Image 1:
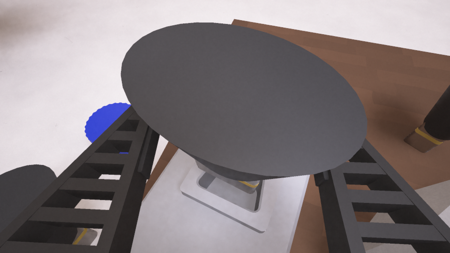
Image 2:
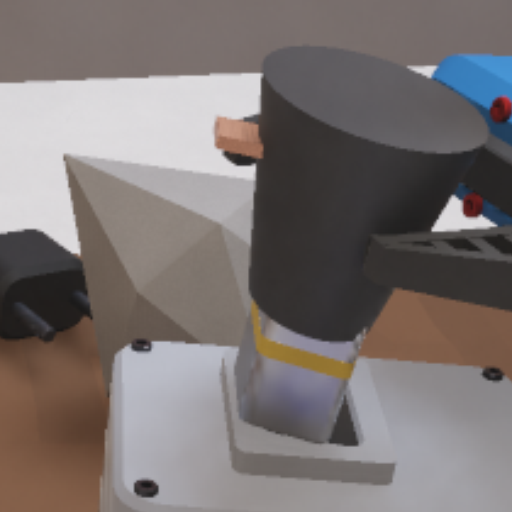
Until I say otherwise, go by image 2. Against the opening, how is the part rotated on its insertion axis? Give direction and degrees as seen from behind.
Clockwise 2°
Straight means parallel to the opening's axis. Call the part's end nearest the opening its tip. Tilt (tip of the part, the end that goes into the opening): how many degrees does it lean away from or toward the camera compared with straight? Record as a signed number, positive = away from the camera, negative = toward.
-3°
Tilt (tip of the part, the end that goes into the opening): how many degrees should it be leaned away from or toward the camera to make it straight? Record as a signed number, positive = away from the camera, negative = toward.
3°
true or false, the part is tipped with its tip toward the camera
true
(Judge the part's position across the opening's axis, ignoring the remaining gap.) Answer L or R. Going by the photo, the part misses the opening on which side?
L
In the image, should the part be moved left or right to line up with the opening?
Right
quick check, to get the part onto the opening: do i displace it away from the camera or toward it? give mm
away from the camera, 4.6 mm
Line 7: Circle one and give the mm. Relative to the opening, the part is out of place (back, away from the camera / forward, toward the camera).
Forward, toward the camera, 4.6 mm
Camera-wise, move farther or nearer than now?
Farther
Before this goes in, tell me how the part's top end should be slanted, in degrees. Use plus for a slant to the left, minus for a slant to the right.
+7°
